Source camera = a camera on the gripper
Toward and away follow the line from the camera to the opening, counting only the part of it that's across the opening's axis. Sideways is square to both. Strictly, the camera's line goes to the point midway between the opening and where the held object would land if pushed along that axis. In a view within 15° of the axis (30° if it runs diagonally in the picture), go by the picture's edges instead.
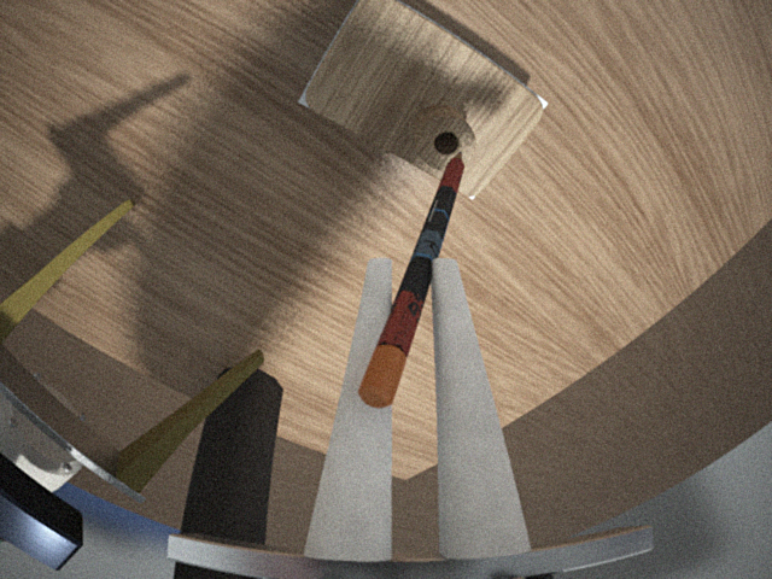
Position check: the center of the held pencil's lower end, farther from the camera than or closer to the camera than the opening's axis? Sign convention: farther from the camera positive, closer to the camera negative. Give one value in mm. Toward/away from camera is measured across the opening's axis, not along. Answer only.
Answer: 3.8
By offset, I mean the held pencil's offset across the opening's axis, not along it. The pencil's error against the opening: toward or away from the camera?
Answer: Away
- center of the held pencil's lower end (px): (460, 152)
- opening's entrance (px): (446, 144)
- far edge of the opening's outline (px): (452, 154)
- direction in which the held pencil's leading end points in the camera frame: [0.27, -0.65, 0.71]
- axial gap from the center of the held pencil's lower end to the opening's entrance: 6.3 mm
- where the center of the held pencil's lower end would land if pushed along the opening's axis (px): (457, 147)
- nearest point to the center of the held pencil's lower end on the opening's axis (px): (449, 148)
